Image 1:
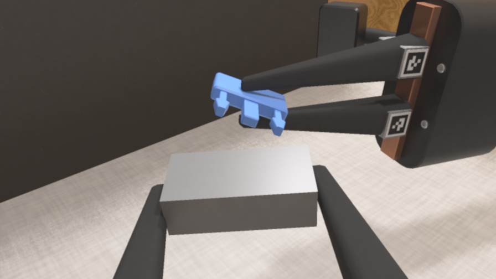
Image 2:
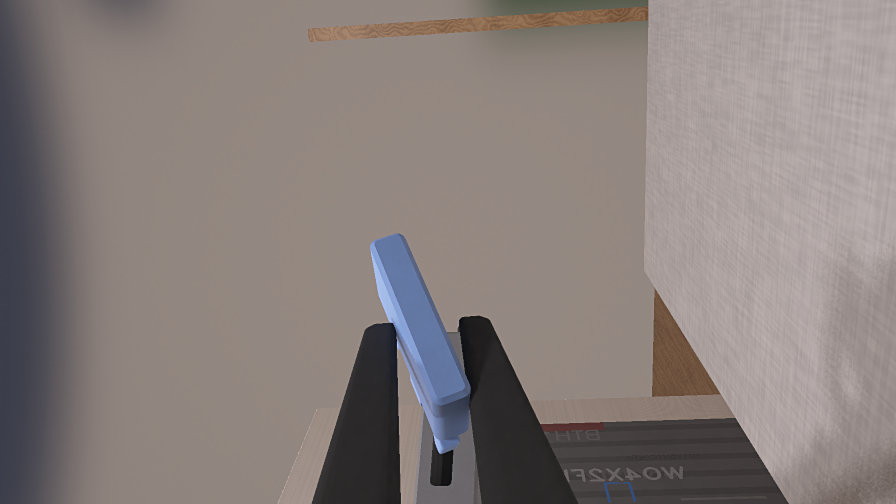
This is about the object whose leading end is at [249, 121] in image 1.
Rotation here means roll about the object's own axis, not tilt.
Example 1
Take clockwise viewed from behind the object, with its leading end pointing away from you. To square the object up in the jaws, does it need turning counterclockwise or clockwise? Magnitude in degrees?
Clockwise, 17°
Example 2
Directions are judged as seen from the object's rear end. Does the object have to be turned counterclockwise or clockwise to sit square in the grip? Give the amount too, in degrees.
Clockwise, 17°
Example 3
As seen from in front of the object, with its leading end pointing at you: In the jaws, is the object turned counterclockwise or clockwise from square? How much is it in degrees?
Clockwise, 17°
